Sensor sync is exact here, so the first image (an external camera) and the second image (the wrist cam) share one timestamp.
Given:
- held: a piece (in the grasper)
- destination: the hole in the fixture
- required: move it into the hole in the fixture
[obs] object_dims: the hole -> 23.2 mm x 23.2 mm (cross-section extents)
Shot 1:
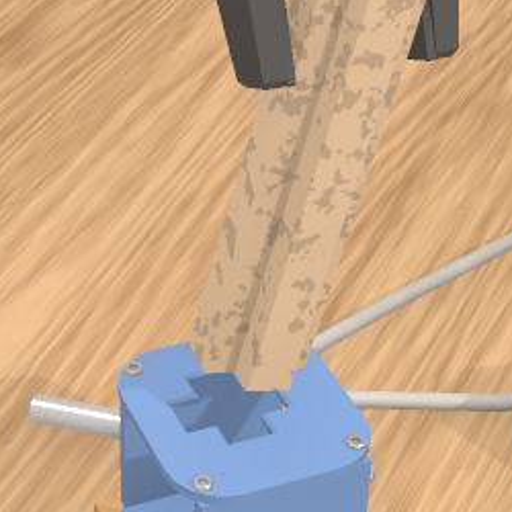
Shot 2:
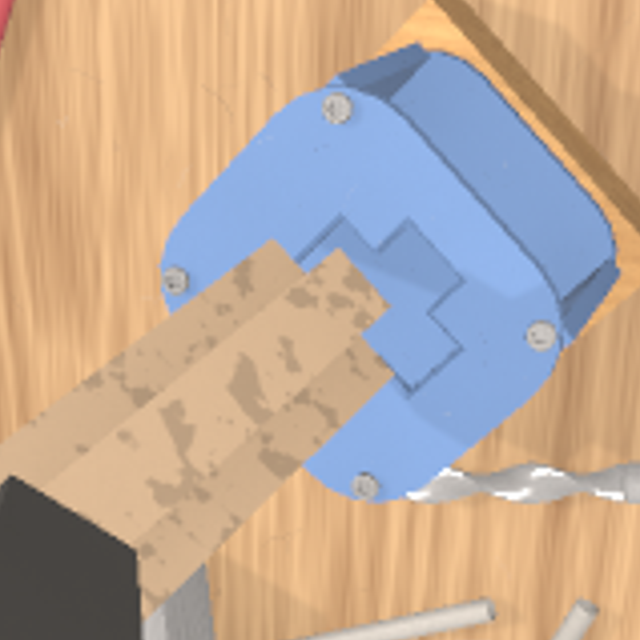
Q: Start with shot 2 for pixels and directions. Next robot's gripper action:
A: Tilt the piece's rear end 10° right and 10° up in the image, pivoting on its leading end. Shift the piece 3.7 mm right and 1.0 mm down in the image. Then slide it straight in.
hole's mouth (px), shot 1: x=230, y=403
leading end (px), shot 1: x=246, y=358
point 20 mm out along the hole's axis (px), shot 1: x=232, y=329
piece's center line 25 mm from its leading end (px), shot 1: x=277, y=257
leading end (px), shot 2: x=312, y=326
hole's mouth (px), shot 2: x=374, y=308
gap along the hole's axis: 14.2 mm
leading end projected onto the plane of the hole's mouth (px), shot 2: x=348, y=298
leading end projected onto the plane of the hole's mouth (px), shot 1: x=244, y=410
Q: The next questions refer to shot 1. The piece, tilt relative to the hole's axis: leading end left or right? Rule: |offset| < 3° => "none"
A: left
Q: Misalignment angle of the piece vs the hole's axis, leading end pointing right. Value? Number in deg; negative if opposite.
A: -13
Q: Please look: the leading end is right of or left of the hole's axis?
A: right
